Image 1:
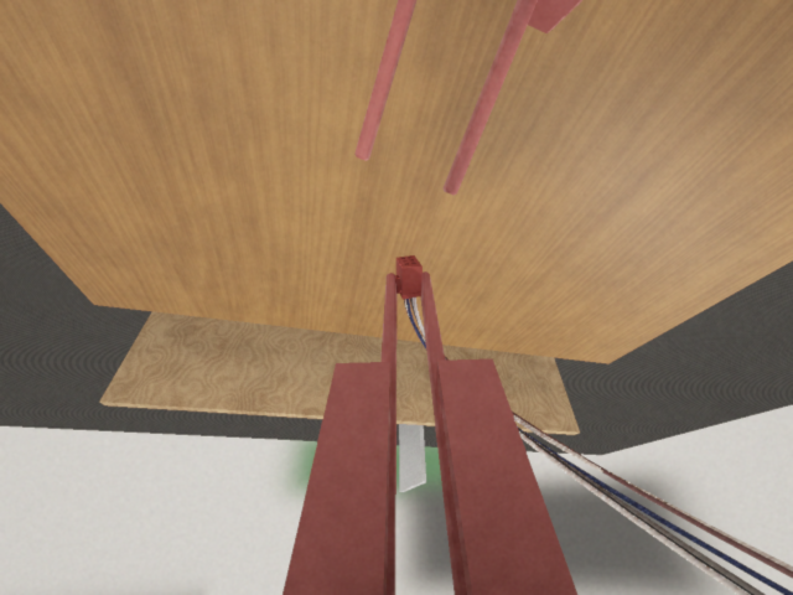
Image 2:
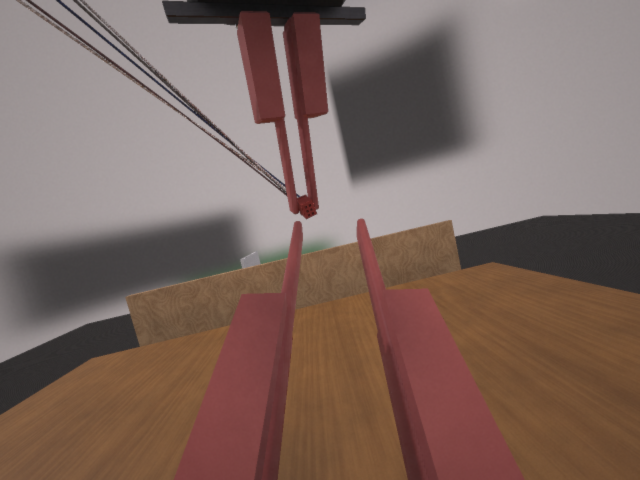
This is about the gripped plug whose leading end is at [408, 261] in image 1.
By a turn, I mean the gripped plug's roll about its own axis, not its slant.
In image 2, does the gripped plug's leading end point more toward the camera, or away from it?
toward
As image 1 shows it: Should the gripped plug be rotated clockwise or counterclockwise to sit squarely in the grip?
clockwise
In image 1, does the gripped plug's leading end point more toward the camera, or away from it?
toward
